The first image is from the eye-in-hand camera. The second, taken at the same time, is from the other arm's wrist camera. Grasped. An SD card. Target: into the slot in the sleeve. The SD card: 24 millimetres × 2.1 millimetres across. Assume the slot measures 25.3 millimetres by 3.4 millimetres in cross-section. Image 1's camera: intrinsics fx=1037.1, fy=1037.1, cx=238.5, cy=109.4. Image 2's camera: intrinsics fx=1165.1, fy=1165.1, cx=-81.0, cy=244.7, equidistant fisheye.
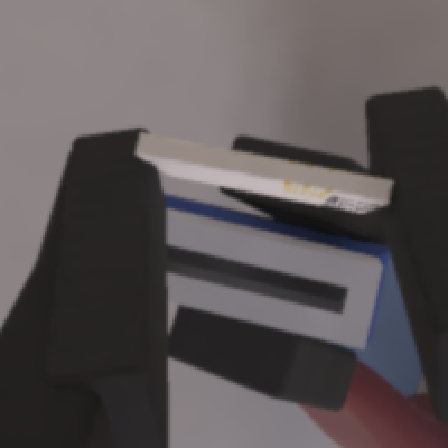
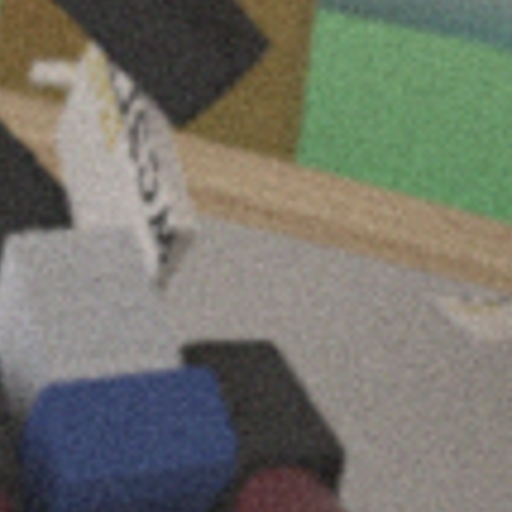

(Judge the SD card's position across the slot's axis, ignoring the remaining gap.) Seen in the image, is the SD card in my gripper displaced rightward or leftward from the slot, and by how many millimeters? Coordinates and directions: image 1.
Rightward, 2.6 mm

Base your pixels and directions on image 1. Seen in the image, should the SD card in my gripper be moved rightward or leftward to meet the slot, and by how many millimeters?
Leftward, 2.6 mm

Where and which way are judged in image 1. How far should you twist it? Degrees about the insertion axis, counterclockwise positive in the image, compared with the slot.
-2

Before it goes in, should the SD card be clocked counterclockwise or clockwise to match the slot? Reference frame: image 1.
clockwise

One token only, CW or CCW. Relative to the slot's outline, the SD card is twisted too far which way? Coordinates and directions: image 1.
CCW

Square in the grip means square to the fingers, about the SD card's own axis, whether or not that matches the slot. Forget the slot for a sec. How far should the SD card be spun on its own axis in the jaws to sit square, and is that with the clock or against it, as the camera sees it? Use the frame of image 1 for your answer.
19 degrees against the clock

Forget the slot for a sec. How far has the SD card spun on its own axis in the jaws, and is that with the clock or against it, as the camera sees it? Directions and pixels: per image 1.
19 degrees with the clock

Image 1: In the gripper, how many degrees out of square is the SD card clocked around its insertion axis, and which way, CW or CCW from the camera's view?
19° CW

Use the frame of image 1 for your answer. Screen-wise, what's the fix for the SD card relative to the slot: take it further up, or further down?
Take it further down on the screen.

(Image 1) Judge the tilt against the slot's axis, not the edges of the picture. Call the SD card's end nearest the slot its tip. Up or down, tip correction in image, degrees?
Up 4°

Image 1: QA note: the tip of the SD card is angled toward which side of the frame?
Left
